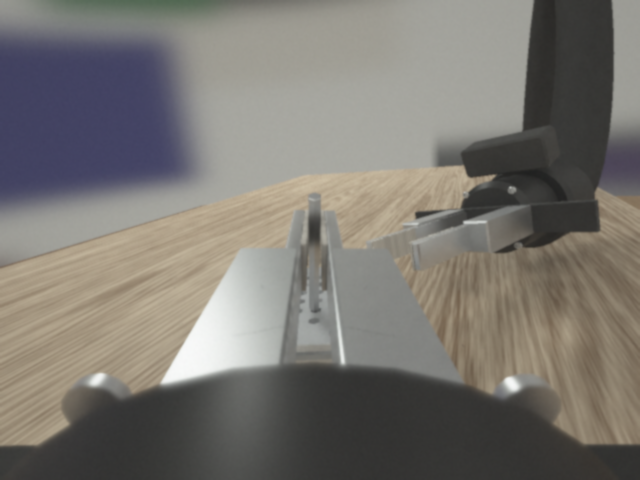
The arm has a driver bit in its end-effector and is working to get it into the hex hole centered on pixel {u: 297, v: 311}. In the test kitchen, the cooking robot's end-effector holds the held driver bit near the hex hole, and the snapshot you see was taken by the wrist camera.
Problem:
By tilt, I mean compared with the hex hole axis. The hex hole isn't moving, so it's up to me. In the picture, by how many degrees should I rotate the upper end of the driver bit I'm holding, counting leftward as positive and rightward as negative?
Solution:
4°
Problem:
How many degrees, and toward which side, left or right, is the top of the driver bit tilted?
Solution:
4 degrees, right
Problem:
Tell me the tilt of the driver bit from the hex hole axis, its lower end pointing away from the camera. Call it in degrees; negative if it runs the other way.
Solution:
+27
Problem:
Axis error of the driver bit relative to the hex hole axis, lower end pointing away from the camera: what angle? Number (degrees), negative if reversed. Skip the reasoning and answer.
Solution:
+27
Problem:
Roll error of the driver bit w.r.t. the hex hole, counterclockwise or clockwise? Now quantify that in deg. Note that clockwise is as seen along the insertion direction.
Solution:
Hard to tell from this view: probably between 14° clockwise and 29° counterclockwise. I'd look again from closer, or from another side.
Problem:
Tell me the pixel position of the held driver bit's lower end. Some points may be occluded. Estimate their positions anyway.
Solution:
(314, 307)
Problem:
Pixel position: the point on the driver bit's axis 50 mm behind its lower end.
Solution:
(314, 230)
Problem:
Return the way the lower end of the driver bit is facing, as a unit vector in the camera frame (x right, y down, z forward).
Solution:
[-0.01, 0.76, 0.65]
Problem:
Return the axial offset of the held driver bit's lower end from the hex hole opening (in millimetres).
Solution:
1.2 mm
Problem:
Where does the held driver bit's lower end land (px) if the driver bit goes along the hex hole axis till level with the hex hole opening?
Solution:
(314, 309)
